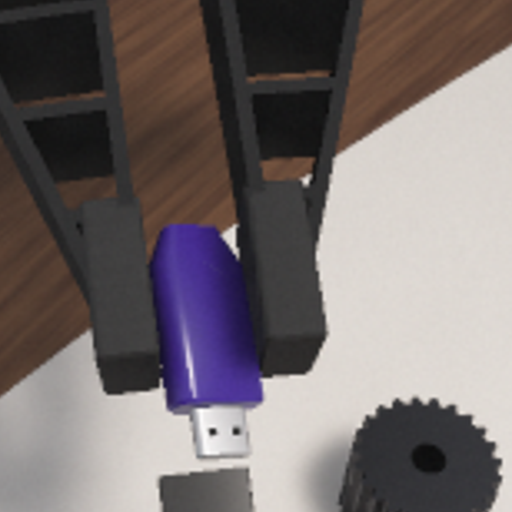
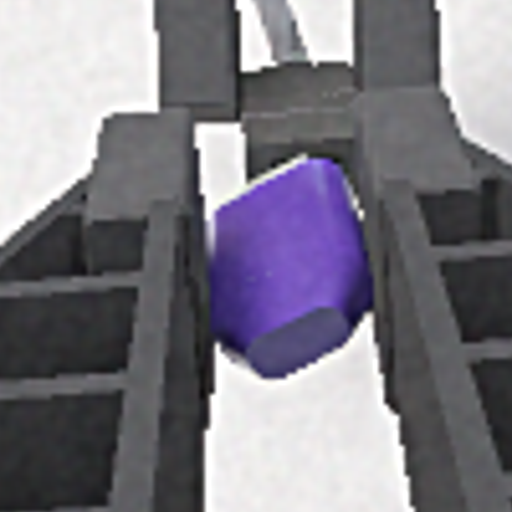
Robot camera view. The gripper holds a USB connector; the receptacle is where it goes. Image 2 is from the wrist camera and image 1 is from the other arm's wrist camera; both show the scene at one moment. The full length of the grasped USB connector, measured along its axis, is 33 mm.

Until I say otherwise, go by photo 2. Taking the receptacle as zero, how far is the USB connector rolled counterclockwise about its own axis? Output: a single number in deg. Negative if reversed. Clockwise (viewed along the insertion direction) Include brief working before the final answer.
Across its tip, its midline runs from (237, 202) to (313, 162)
Matched to the receptacle, that would run from (232, 186) to (318, 178)
So it's rolled about 24° counterclockwise
Answer: 24

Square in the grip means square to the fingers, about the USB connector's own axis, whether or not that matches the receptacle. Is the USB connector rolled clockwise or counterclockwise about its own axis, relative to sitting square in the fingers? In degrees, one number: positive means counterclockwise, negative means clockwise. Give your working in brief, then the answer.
Across its tip, its midline runs from (237, 202) to (313, 162)
Square in the fingers, that would run from (232, 186) to (318, 178)
So it's rolled about 24° counterclockwise
Answer: 24

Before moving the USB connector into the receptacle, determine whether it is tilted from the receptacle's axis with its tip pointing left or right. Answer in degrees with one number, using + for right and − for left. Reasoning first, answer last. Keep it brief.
Tip at (275, 182)
30 mm back along its center line: (295, 325)
If it were straight, that would be at (286, 326)
The difference has a component of 8.9 px right
At about 12.74 px/mm, that's 8.9 / 12.74 = 0.7 mm
Its rear end leans asin(0.7 / 30) = 1° that way, so its tip points left
Answer: -1

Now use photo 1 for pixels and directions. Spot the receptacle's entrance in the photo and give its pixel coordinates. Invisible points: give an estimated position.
(202, 475)

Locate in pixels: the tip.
(224, 457)

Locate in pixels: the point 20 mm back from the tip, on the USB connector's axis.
(202, 317)

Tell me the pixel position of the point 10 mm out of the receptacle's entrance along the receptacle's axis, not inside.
(193, 403)

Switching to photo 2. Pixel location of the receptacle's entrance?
(308, 171)

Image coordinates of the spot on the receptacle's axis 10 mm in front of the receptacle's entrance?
(313, 212)

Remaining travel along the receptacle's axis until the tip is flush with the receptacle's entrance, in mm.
2.0 mm

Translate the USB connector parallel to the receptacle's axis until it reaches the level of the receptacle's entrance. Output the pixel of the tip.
(274, 174)

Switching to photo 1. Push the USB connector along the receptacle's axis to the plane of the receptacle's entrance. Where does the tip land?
(226, 472)
